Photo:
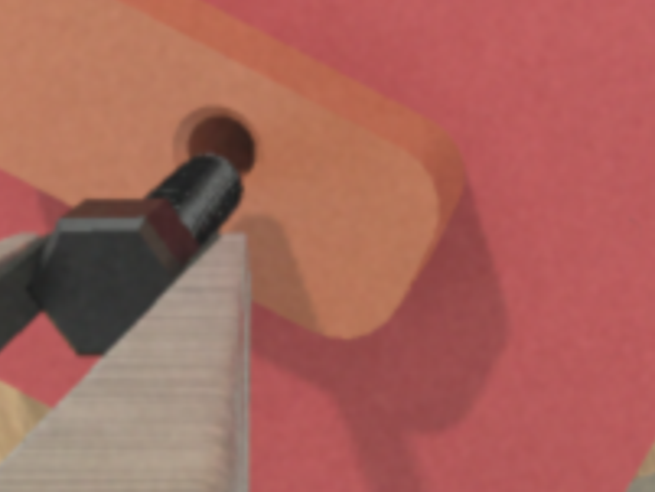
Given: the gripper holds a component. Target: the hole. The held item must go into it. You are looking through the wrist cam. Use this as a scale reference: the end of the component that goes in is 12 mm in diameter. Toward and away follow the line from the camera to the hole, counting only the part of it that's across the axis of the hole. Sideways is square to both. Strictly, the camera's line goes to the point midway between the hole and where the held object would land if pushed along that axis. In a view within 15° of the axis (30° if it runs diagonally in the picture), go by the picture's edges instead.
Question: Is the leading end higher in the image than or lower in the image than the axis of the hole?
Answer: lower
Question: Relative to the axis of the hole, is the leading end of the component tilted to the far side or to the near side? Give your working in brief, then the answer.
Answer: Leading end at [209, 186]
30 mm back along its center line: [149, 248]
If it were straight, that would be at [126, 234]
The difference has a component of 12.5 px to the near side
At about 6.56 px/mm, that's 12.5 / 6.56 = 1.9 mm
Its rear end leans asin(1.9 / 30) = 4° that way, so its leading end points to the far side
Answer: far side
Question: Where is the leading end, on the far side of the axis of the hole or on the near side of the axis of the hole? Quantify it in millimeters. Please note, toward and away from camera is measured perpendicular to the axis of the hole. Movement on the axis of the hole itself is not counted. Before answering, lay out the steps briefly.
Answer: Leading end at [209, 186], hole at [217, 152]
Gap along the axis ≈ 11.3 mm
Pushed straight in, it lands at [234, 172]
Its miss has a component of 4.6 px to the near side
Scale that way ≈ 5.3 px/mm
Offset = 4.6 / 5.3 = 0.9 mm
Answer: near side, 0.9 mm
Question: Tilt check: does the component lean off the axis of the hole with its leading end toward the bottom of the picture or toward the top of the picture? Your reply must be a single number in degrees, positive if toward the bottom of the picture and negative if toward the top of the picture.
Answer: -6
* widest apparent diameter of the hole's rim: 73 px
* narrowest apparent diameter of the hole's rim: 67 px
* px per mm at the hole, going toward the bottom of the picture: 5.7
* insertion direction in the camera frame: [0.11, -0.20, 0.97]
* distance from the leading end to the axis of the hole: 4.6 mm
